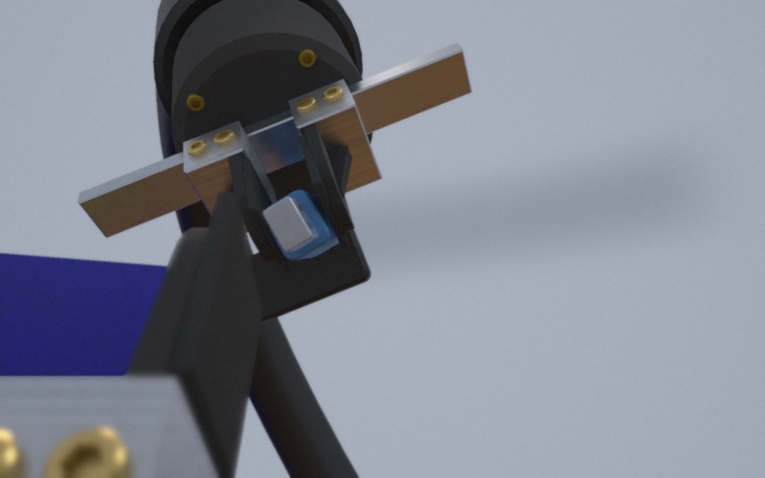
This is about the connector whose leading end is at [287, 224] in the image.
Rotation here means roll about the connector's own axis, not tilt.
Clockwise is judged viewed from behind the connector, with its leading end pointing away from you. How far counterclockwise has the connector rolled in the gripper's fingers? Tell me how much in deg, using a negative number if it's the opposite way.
-9
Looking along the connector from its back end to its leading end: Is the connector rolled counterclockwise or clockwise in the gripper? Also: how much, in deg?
clockwise, 9 degrees
